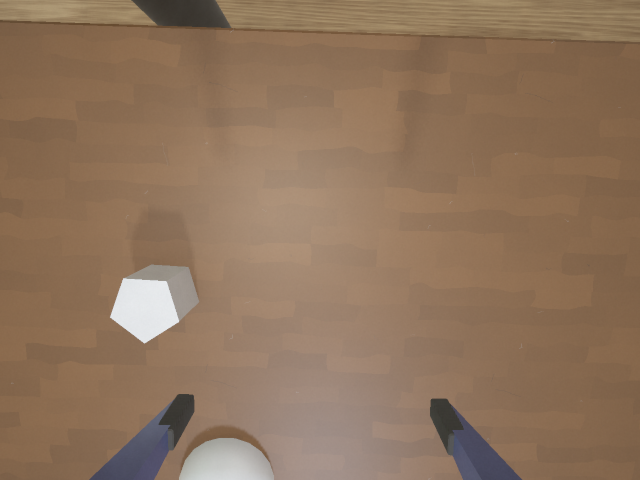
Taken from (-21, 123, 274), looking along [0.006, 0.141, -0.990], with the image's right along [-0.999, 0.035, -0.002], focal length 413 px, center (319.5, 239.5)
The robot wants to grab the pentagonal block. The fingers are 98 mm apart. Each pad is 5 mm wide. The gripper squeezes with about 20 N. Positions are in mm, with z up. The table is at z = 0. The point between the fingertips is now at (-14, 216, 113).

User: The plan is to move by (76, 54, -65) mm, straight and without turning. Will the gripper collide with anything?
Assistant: No

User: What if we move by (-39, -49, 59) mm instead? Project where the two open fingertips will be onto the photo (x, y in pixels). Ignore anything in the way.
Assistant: (260, 342) and (639, 349)
